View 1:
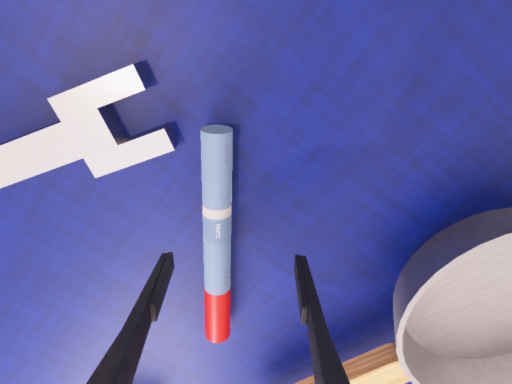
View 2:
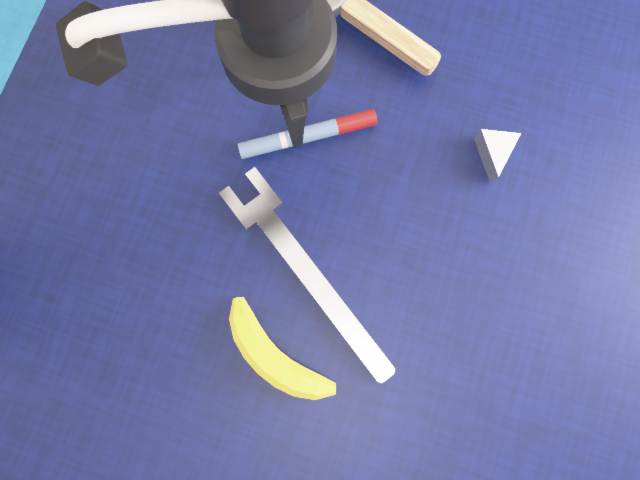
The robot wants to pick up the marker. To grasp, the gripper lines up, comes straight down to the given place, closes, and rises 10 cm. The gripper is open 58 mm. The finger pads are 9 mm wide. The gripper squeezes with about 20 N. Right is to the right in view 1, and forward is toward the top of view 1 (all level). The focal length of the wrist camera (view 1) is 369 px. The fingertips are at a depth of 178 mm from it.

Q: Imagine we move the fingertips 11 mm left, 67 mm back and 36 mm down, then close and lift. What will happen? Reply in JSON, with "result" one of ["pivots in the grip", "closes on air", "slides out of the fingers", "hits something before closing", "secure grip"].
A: {"result": "secure grip"}

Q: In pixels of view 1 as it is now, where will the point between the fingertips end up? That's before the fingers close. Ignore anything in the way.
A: [223, 310]

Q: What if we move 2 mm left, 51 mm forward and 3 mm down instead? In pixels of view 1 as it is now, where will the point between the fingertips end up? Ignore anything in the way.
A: [227, 159]

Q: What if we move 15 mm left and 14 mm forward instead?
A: [202, 235]

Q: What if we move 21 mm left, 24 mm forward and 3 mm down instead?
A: [187, 213]
